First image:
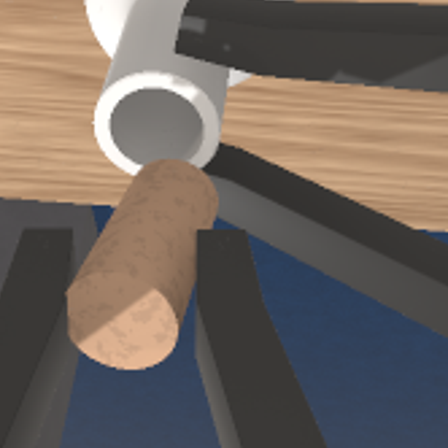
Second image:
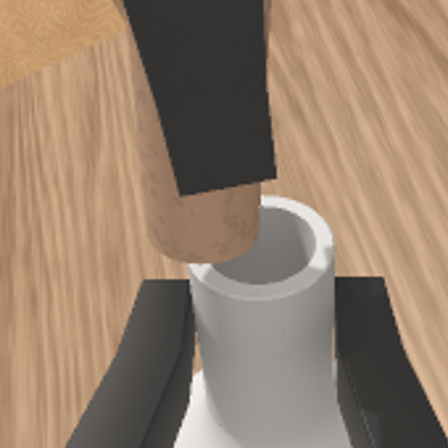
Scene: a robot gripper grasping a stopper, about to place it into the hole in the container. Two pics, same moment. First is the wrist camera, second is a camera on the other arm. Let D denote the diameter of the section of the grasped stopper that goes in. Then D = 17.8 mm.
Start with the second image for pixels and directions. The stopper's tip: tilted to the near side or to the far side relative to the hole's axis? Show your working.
If it were straight, the stopper would be seen about 47° from end-on
It's seen about 53° from end-on
Its tail end leans 53 - 47 = 6° to the far side, so its tip points to the near side
=> Near side

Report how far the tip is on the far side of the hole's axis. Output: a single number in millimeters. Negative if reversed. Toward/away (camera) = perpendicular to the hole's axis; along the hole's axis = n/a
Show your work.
The second image: tip at (203, 229), hole at (260, 243)
The first image: tip at (174, 198), hole at (156, 129)
Let g be the gap along the axis, d the offset away from the second image's camera, and s the offset to the right in the second image
s ≈ -8.7 mm
In the second image it looks 2.7 mm out along the axis: 0.71 g + 0.7 d + 0.03 s = 2.7
In the first image it looks 6.2 mm across the axis (right is positive): -0.99 d - 0.12 s = 6.2
Solving: g = 9.3 mm, d = -5.2 mm
=> -5.2

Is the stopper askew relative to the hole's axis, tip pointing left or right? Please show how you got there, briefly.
Tip at (203, 229)
10 mm back along its center line: (202, 174)
If it were straight, that would be at (197, 179)
The difference has a component of 4.9 px right
At about 6.93 px/mm, that's 4.9 / 6.93 = 0.7 mm
Its tail end leans asin(0.7 / 10) = 4° that way, so its tip points left
=> Left

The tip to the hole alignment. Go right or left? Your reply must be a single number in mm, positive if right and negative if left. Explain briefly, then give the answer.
Tip at (203, 229), hole at (260, 243)
Gap along the axis ≈ 9.1 mm
Pushed straight in, it lands at (208, 271)
Its miss has a component of 54.6 px left
Scale that way ≈ 6.25 px/mm
Offset = 54.6 / 6.25 = 8.7 mm
=> 8.7
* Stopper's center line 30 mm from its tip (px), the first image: (133, 290)
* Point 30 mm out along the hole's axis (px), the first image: (133, 224)
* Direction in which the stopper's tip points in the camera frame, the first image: [0.21, -0.53, 0.82]
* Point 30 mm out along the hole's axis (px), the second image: (251, 92)
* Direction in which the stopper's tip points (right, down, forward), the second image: [-0.05, 0.78, 0.62]
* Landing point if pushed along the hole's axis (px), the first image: (179, 171)
